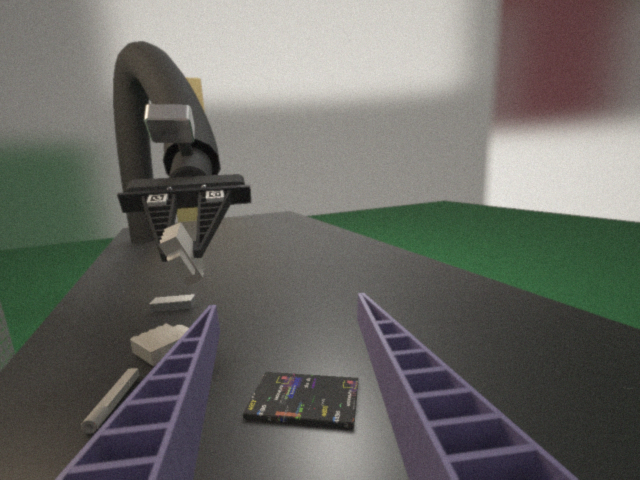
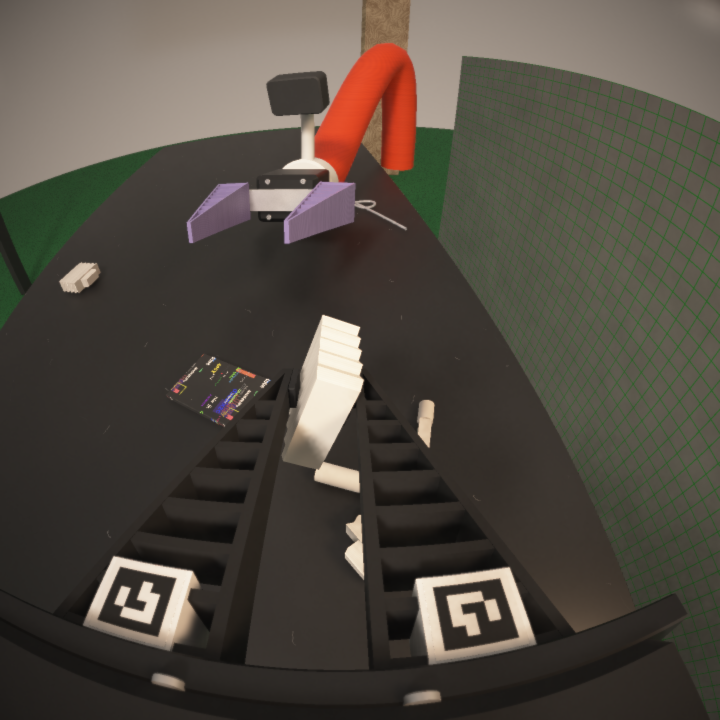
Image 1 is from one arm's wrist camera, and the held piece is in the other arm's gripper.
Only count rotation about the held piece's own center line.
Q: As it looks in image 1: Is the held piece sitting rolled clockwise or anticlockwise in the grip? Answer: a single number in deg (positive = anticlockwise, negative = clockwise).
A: 20.9
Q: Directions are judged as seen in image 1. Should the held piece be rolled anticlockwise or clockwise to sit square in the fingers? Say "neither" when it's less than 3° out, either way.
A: clockwise
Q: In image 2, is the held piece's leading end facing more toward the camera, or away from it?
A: away
